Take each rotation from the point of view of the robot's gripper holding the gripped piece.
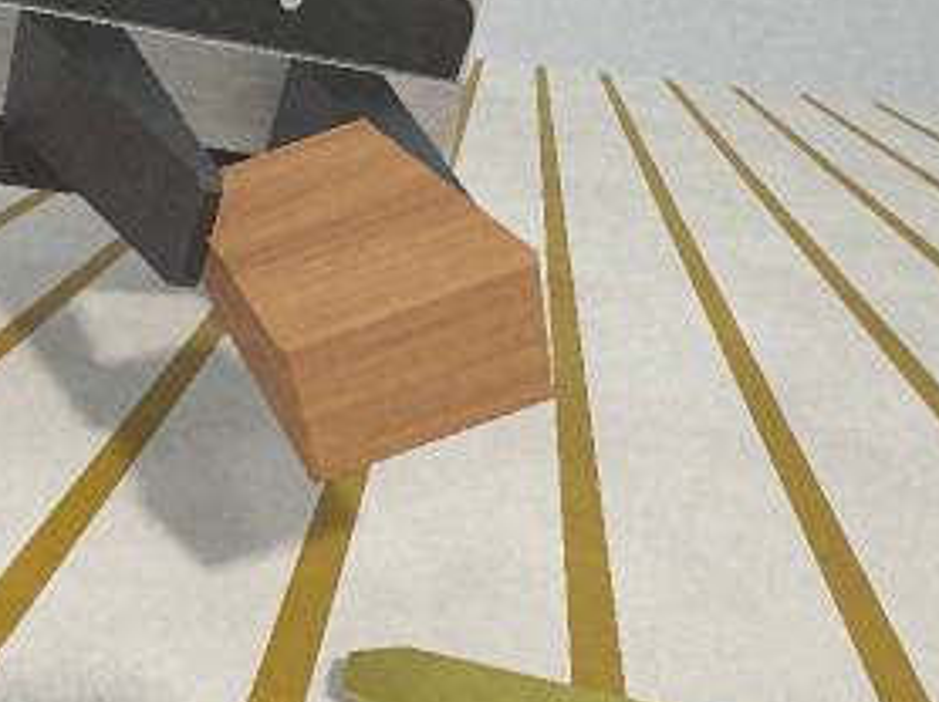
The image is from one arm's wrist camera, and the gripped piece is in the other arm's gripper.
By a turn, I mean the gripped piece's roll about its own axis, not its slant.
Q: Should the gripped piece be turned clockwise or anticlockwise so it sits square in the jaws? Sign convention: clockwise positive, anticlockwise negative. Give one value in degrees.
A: -29
